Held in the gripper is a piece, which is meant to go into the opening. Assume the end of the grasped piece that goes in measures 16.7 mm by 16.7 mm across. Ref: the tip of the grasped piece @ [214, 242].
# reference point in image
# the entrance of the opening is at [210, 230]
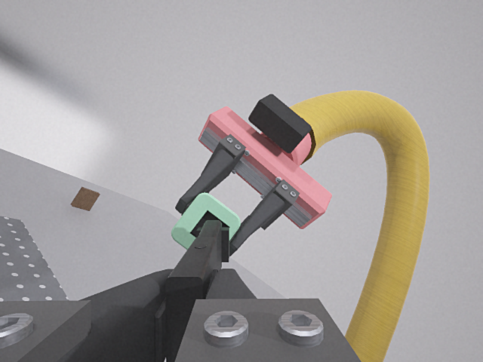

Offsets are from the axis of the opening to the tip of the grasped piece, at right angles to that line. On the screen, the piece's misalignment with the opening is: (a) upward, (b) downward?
(b) downward
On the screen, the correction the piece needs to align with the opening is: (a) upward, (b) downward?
(a) upward
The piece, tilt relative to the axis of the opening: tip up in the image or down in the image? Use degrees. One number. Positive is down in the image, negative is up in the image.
-5
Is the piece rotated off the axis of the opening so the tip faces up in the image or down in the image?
Up
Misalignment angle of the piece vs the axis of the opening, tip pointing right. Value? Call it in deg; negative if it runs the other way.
3
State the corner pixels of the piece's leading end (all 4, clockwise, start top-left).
[199, 227], [228, 227], [228, 256], [199, 256]
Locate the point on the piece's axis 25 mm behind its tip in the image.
[209, 255]
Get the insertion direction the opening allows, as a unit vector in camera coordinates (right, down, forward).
[-0.07, 0.08, 0.99]
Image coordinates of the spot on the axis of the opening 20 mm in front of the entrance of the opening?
[207, 234]
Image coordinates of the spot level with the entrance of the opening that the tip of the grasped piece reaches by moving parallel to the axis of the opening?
[214, 239]
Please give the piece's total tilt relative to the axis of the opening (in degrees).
6°
